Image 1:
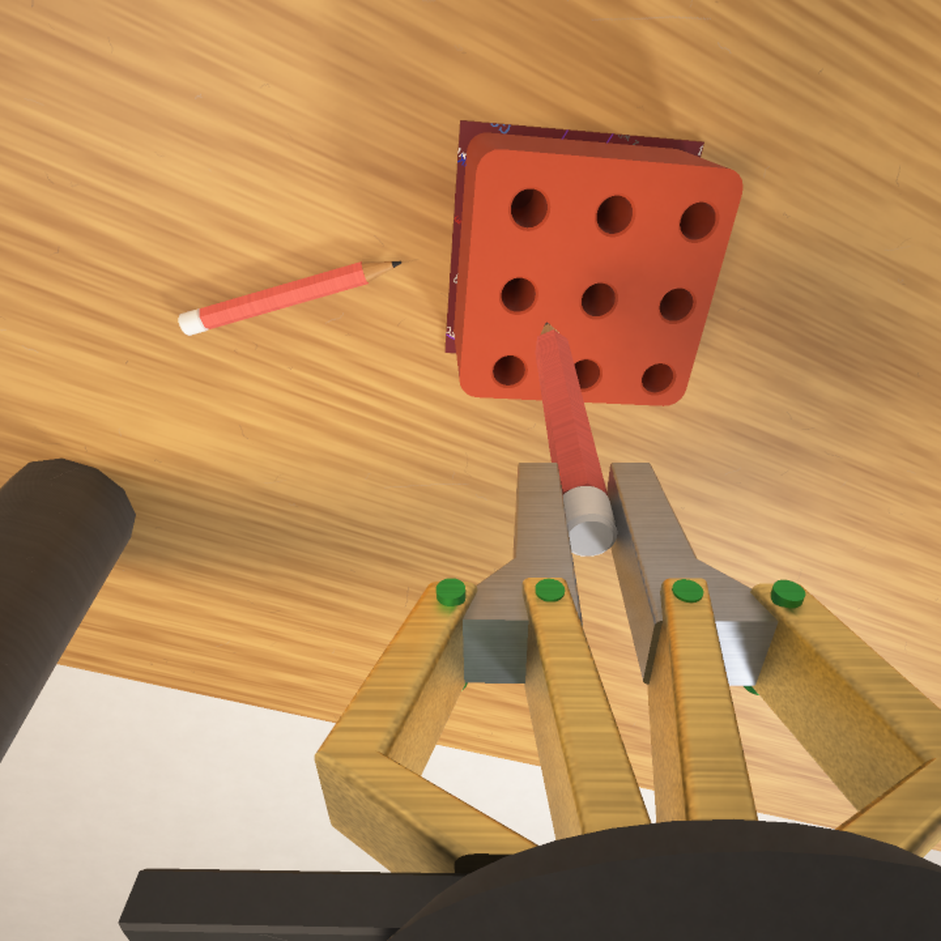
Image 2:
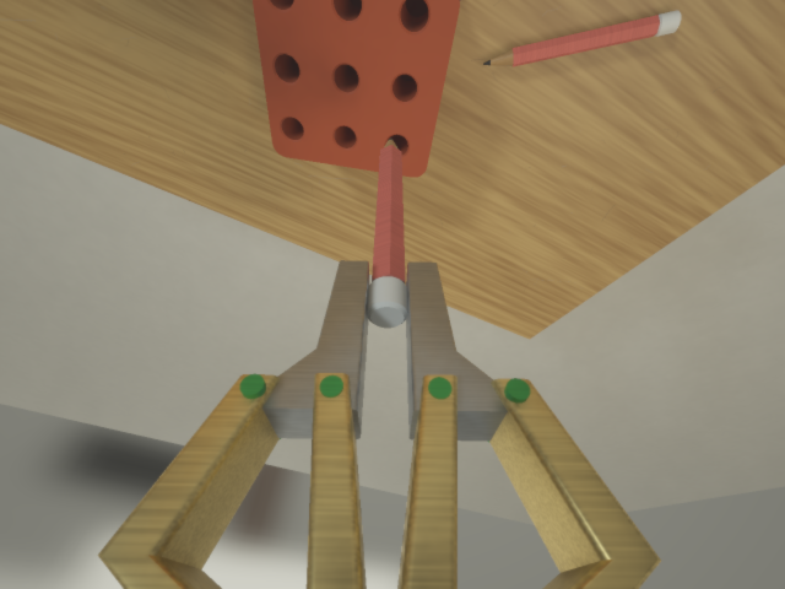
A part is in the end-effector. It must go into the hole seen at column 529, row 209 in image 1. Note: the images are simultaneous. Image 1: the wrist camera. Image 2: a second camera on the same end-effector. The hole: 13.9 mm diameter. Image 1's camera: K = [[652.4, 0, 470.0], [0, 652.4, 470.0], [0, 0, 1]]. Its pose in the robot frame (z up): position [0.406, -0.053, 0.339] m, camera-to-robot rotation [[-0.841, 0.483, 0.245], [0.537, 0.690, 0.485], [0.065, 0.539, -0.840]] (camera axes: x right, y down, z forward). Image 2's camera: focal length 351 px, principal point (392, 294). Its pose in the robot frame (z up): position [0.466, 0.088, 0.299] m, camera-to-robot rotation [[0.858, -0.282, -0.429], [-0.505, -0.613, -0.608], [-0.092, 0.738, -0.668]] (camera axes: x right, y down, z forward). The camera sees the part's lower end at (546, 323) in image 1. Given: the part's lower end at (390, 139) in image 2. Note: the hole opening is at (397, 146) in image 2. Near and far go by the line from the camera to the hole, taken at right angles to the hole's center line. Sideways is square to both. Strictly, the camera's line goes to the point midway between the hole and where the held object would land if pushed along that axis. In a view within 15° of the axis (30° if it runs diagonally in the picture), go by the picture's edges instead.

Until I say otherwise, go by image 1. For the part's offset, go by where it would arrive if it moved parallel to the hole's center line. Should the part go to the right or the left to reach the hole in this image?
The right
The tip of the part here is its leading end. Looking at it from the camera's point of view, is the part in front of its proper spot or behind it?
behind
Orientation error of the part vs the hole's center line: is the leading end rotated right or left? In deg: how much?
Right, 5 degrees
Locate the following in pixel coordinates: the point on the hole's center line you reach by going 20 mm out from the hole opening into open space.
(537, 220)
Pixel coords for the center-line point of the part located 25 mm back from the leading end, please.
(553, 355)
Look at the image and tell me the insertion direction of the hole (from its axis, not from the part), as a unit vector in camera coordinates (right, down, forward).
[-0.06, -0.54, 0.84]
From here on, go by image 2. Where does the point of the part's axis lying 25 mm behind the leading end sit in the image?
(390, 163)
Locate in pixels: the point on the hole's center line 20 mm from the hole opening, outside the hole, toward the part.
(394, 162)
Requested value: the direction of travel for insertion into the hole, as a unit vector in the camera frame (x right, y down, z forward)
[0.09, -0.74, 0.67]
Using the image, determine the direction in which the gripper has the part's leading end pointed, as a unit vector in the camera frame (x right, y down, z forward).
[0.00, -0.73, 0.69]
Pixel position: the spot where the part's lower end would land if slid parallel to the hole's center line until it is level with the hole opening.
(399, 100)
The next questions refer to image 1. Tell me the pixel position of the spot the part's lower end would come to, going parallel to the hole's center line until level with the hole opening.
(526, 280)
